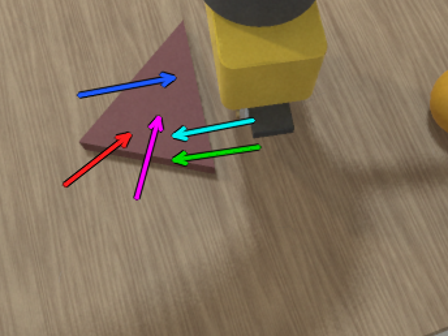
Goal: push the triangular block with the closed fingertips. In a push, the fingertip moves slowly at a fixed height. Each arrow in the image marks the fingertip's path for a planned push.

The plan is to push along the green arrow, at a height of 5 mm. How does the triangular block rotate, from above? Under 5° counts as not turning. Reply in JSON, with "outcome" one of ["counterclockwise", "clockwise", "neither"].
{"outcome": "clockwise"}
